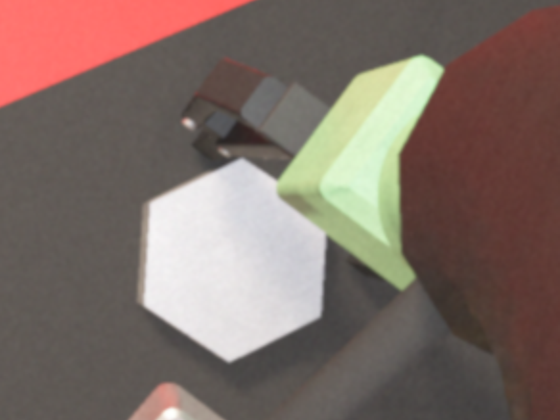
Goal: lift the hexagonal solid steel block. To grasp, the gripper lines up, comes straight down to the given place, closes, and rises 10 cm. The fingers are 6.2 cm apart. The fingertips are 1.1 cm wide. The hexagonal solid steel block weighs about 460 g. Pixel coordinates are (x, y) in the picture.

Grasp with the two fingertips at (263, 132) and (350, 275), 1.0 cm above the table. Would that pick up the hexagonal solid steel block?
No
